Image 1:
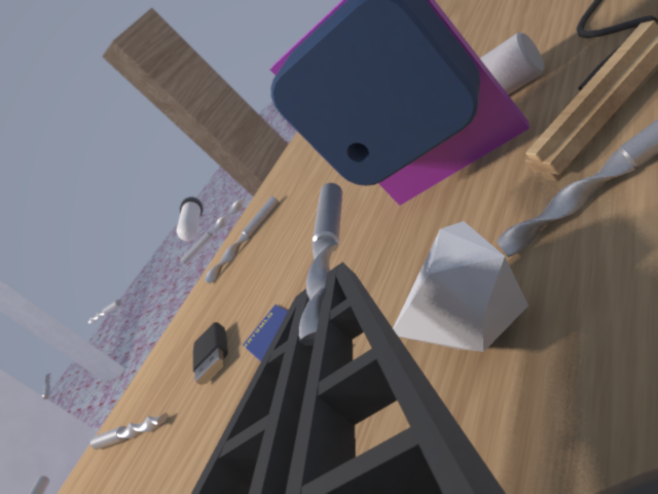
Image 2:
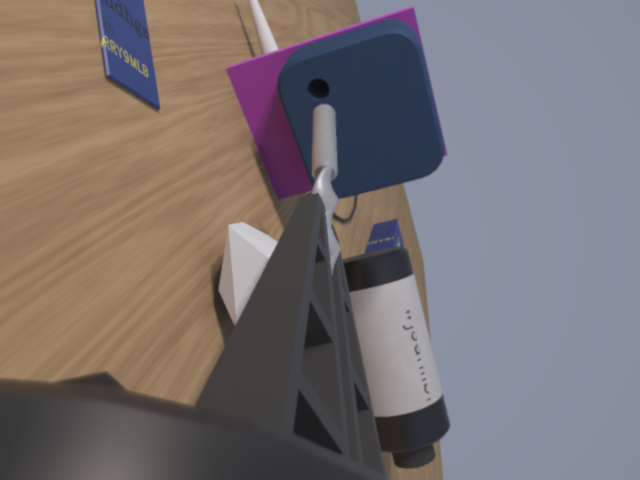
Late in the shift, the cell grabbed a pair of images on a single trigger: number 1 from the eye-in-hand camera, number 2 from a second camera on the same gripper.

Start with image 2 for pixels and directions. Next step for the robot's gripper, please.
Swing the held cutter's back end 7.5° left and 11.7° closer to the camera, pivoting on its leading end. Move the held cutter 0.35 cm left and 0.18 cm farther from the camera. Then guide it straight in.
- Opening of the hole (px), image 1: (357, 152)
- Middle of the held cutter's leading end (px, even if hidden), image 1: (331, 192)
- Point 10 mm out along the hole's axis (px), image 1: (351, 169)
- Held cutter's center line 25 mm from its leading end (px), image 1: (326, 236)
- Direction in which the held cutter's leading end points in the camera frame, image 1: [0.06, -0.53, 0.85]
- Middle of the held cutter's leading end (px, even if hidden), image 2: (324, 113)
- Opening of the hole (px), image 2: (318, 89)
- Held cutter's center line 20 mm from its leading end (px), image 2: (324, 153)
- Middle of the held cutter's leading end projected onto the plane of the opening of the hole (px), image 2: (330, 87)
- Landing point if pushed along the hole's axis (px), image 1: (350, 143)
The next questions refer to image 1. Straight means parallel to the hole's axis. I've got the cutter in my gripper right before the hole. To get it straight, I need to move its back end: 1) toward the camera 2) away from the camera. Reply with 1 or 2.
2
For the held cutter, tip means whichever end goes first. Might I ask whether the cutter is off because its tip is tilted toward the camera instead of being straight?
No
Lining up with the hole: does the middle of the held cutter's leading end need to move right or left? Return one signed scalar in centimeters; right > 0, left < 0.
+0.33
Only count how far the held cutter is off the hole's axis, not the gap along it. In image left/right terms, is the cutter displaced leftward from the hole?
Yes
